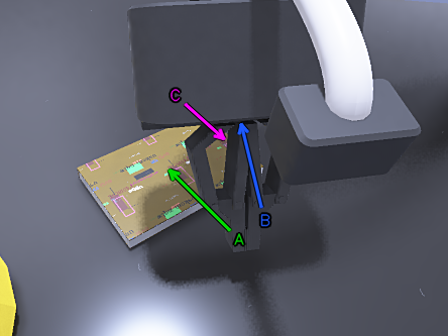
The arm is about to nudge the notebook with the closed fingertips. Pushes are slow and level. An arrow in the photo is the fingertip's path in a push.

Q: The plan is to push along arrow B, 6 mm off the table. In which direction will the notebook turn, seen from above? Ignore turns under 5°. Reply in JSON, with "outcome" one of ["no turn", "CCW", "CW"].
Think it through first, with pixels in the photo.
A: The push goes from (261, 206) to (241, 124).
In the photo, it goes mostly up.
The center of mass is at (171, 171).
The push's line passes right of the center of mass.
Pushing up, right of the center of mass, turns it counterclockwise.
Answer: {"outcome": "CCW"}
